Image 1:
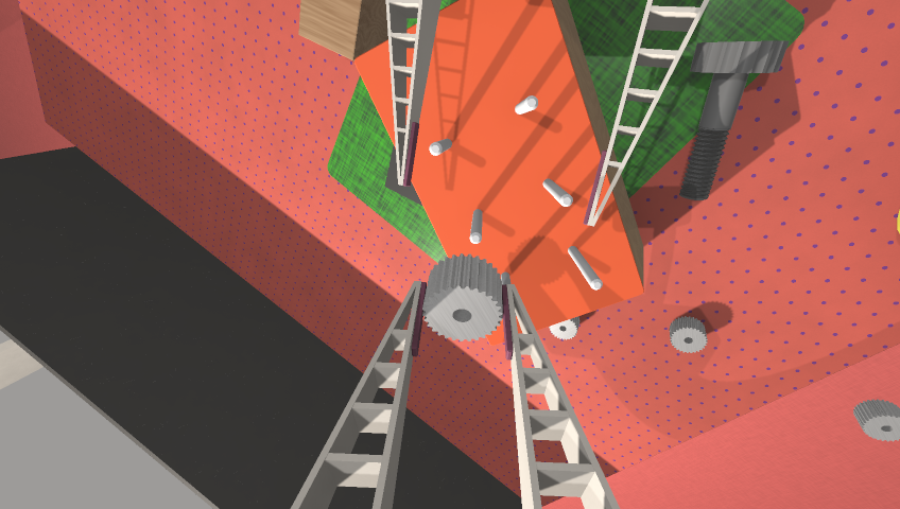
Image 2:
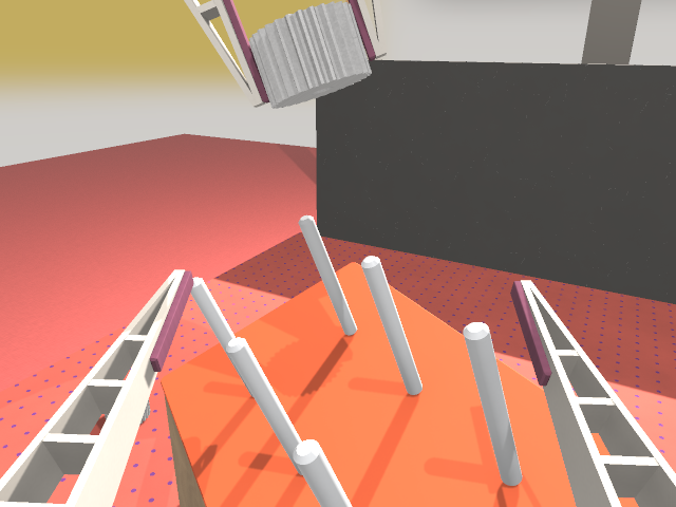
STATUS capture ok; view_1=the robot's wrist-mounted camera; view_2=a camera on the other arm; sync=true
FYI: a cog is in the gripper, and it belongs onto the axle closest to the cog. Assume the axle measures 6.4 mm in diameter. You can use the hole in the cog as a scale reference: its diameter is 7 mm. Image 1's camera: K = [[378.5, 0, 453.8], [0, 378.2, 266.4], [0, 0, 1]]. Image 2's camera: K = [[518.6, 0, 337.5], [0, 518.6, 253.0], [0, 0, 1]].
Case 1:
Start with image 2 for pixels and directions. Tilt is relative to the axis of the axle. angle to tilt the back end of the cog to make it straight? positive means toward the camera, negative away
+19°

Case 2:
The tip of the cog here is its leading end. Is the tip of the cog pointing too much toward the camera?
Yes

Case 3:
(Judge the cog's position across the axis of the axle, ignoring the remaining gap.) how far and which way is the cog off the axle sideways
3.0 mm right

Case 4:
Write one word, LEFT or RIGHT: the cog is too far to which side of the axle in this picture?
RIGHT

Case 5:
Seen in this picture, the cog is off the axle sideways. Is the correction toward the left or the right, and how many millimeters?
Toward the left, 3.0 mm

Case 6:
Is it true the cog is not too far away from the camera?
No

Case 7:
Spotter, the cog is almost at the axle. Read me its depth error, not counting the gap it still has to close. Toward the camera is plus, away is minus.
-2.1 mm

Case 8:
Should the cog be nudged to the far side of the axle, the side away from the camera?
No
